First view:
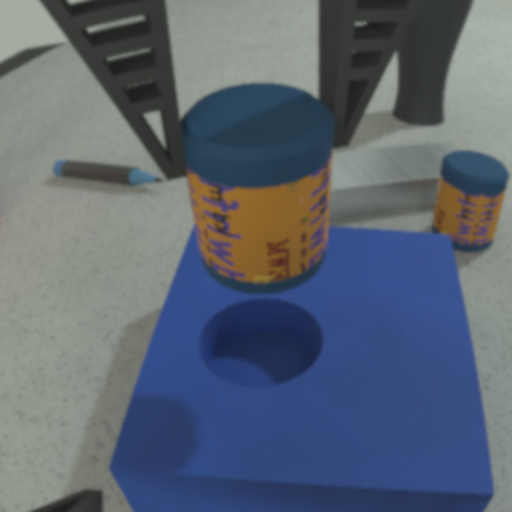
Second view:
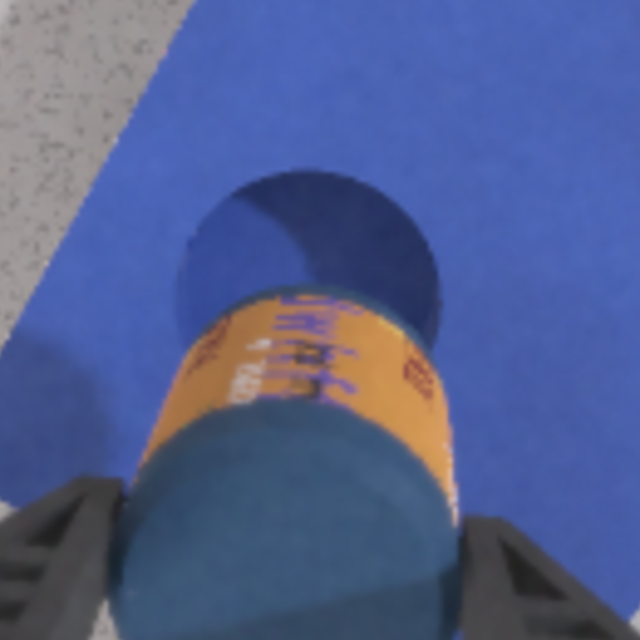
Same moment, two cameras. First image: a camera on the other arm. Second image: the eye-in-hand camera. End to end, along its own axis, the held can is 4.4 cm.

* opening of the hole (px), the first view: [260, 339]
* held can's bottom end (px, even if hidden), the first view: [263, 253]
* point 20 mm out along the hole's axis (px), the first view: [256, 291]
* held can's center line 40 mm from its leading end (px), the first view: [256, 126]
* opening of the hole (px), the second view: [307, 303]
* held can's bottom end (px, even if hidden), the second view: [310, 406]
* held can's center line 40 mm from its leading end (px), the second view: [283, 580]
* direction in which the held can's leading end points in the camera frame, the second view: [0.07, -0.33, 0.94]
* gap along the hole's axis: 37.1 mm
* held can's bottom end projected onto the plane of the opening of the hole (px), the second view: [315, 337]
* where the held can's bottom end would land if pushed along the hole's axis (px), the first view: [270, 348]
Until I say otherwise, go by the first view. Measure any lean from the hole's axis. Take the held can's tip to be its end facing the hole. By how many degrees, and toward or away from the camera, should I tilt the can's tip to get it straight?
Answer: 8 degrees, toward the camera.
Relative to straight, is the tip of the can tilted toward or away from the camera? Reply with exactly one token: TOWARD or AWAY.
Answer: AWAY
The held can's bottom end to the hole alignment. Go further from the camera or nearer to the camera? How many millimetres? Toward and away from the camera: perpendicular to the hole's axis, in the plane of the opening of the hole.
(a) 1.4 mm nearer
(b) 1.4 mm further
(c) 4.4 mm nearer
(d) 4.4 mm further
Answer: d
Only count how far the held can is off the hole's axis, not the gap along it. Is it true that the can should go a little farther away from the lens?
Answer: Yes
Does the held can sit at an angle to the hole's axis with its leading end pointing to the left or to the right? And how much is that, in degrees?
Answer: left, 1°
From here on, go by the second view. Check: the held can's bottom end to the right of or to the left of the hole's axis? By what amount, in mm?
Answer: right, 1.3 mm
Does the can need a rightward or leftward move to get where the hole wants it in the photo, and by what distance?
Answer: Leftward, 1.3 mm
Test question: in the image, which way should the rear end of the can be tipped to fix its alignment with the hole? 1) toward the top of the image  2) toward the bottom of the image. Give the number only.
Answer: 1
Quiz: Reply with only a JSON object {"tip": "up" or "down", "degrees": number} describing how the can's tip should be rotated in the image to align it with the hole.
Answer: {"tip": "down", "degrees": 8}
